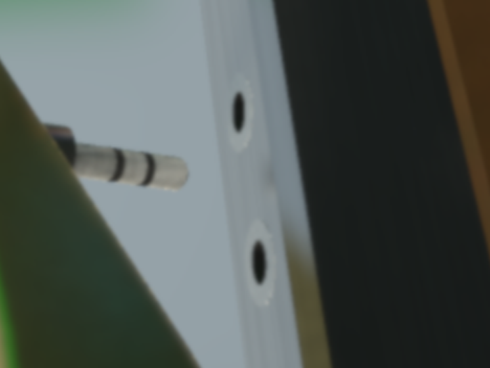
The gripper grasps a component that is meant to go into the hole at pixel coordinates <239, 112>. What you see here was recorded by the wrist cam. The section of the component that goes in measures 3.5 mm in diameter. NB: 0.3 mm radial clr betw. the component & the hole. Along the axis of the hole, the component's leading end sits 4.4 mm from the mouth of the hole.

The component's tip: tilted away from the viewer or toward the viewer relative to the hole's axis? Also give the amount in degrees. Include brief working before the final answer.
If it were straight, the component would be seen about 76° from end-on
It's seen about 56° from end-on
Its rear end leans 76 - 56 = 20° toward the viewer, so its tip points away from the viewer
Answer: 20° away
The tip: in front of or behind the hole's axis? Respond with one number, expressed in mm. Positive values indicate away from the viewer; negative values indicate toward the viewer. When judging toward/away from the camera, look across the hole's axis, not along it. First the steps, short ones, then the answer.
Tip at x=181, y=174, hole at x=239, y=112
Gap along the axis ≈ 4.4 mm
Pushed straight in, it lands at x=224, y=175
Its miss has a component of 13.9 px away from the viewer
Scale that way ≈ 3.04 px/mm
Offset = 13.9 / 3.04 = 4.6 mm
Answer: 4.6
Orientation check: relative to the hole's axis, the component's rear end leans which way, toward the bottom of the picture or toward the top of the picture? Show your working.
Tip at x=181, y=174
10 mm back along its center line: x=95, y=162
If it were straight, that would be at x=84, y=172
The difference has a component of 10.7 px toward the top of the picture
At about 9.66 px/mm, that's 10.7 / 9.66 = 1.1 mm
Its rear end leans asin(1.1 / 10) = 6° that way, so its tip points toward the bottom of the picture
Answer: up
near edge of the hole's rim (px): x=245, y=111
